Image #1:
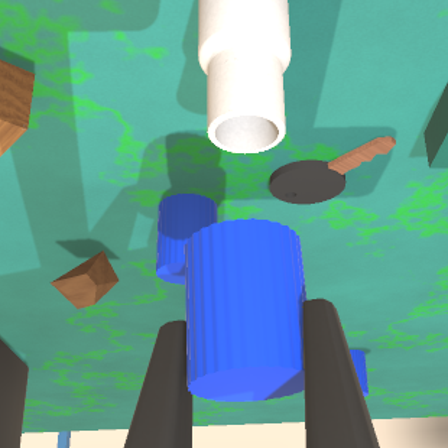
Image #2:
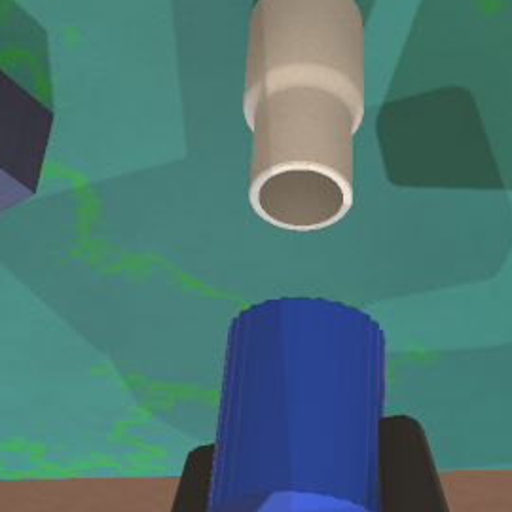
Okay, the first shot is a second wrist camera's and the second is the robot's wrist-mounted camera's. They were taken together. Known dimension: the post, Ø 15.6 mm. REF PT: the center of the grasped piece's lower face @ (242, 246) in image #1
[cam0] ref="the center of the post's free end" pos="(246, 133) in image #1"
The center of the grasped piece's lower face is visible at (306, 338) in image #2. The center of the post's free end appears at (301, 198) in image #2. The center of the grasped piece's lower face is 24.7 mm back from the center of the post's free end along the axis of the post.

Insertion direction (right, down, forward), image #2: [0.02, -0.83, 0.55]
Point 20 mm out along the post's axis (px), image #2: (297, 308)
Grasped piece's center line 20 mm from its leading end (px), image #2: (297, 477)
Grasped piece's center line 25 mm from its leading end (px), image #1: (251, 380)

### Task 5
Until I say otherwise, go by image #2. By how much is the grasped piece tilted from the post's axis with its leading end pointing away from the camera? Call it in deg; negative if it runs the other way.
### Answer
-3

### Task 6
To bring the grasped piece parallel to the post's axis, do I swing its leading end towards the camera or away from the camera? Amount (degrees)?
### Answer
Away, 3°
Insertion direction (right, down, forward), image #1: [-0.02, -0.90, 0.43]

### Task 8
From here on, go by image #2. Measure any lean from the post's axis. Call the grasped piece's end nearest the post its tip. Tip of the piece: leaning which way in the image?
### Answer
Right

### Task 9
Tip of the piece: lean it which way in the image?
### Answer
Left
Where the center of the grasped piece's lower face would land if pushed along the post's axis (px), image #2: (309, 200)
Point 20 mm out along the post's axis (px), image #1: (249, 224)

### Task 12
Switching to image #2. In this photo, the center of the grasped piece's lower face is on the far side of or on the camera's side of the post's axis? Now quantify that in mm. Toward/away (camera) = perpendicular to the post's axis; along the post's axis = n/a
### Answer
0 mm
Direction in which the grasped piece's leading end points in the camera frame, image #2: [0.06, -0.86, 0.51]
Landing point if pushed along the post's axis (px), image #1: (240, 132)

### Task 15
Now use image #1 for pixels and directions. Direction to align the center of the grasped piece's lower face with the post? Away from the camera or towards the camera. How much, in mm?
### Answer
0 mm
